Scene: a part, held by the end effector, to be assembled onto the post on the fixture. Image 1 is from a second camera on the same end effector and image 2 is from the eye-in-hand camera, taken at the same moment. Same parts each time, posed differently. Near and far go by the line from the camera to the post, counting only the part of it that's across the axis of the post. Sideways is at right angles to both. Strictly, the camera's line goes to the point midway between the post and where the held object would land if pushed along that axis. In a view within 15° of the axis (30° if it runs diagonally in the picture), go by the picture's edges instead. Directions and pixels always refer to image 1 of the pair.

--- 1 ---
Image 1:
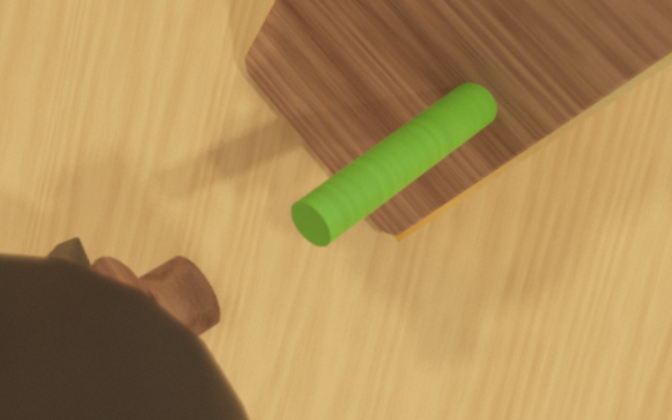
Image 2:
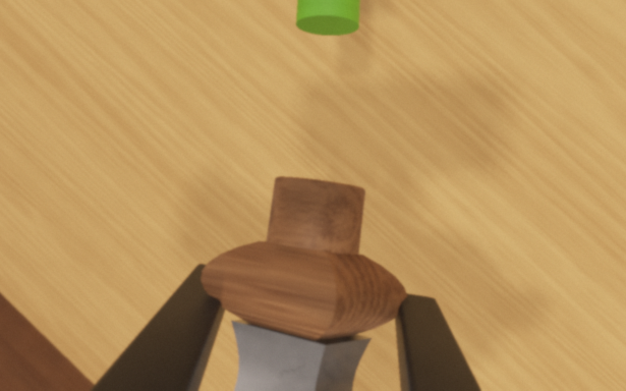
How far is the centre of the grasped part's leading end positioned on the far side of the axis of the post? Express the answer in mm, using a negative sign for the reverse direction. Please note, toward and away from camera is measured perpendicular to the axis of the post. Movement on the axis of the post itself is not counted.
5.4

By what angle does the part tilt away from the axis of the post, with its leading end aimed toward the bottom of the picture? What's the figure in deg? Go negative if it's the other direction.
4
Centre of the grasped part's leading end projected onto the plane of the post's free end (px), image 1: (290,221)

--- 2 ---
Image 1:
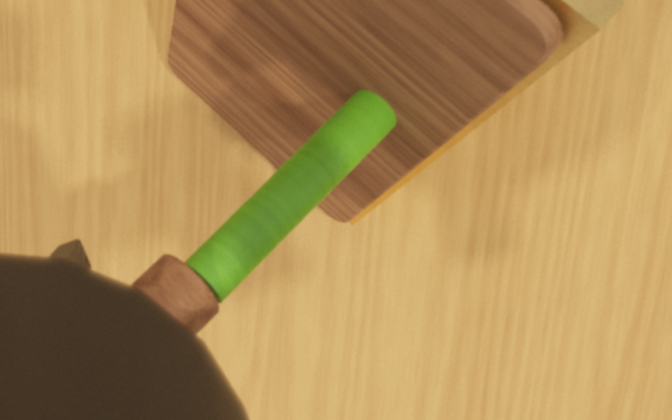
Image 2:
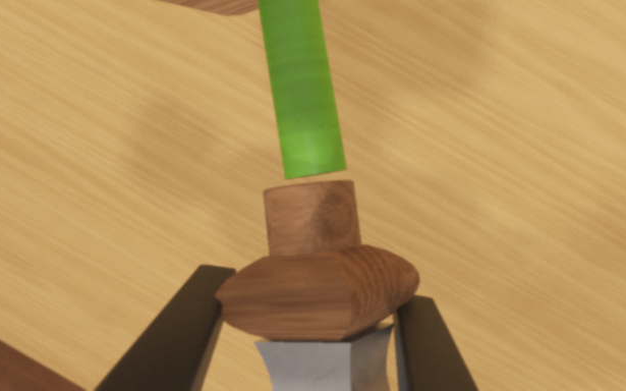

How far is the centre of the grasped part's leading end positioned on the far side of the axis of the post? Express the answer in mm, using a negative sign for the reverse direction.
-0.6

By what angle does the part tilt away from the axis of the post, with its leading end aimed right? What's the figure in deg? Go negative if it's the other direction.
1

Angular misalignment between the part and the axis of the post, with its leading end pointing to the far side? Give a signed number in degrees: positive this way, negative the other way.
4
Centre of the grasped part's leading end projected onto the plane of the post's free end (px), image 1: (196,277)

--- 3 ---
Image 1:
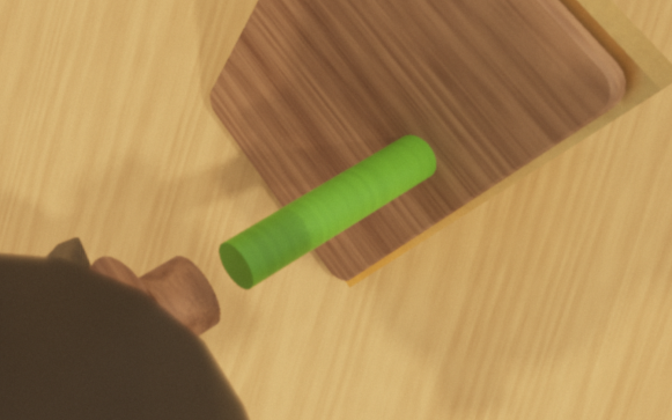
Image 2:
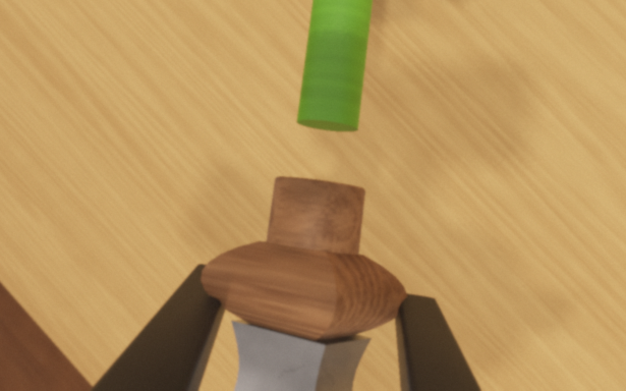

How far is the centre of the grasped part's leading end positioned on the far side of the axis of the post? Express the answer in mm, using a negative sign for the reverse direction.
0.0

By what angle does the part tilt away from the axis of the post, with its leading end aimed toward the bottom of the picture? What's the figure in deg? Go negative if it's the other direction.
0

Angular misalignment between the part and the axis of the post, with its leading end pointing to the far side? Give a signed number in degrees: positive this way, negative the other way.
0
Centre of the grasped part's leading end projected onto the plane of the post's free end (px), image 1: (235,266)
